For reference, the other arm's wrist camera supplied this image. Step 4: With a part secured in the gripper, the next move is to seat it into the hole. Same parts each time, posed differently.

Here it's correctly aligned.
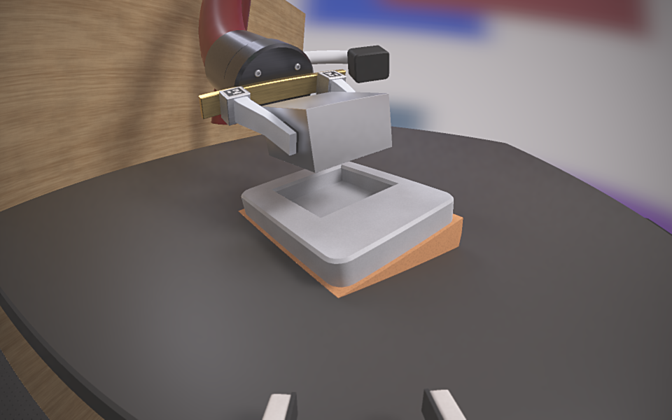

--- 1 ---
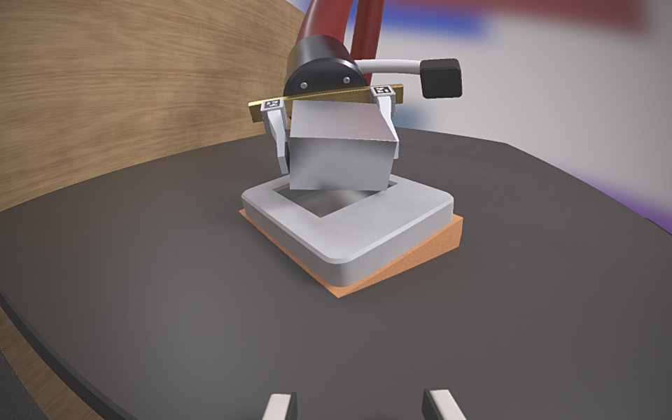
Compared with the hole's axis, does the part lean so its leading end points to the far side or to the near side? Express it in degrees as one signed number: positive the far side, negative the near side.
13
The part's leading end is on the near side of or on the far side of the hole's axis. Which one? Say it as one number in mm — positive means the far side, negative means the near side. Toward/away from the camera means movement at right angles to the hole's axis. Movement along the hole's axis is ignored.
2.5
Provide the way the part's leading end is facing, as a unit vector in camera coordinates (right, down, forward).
[-0.09, 0.76, 0.64]

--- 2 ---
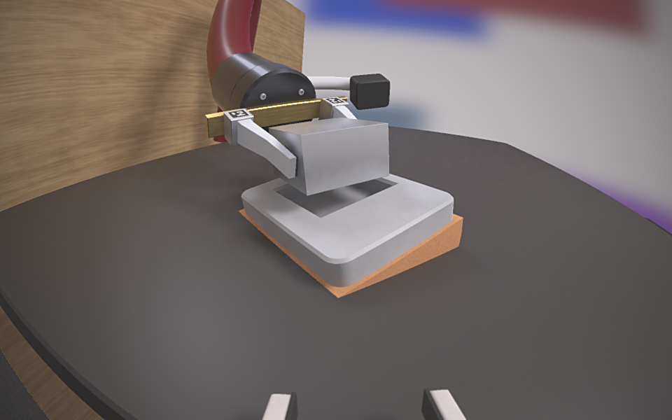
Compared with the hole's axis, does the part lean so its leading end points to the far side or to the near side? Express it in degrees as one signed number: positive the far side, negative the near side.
-4
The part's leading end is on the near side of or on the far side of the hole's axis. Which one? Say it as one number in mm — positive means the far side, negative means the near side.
3.1
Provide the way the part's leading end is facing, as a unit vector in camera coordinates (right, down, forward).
[0.07, 0.92, 0.39]

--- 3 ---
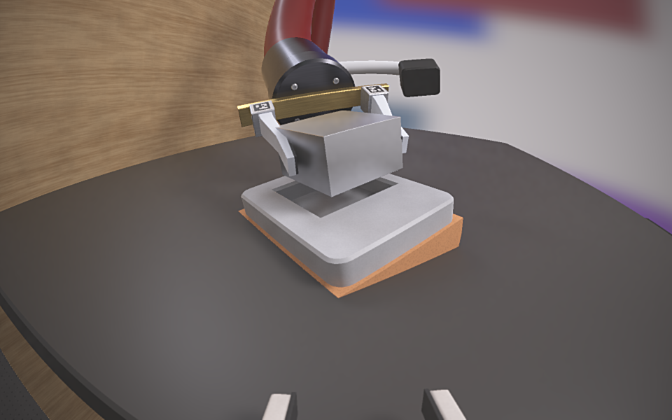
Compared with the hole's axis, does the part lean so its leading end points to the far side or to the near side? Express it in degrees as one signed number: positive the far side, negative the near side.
0
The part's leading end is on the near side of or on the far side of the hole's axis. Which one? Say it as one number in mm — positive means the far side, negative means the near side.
0.8
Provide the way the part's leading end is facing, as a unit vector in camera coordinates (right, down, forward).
[0.11, 0.88, 0.46]
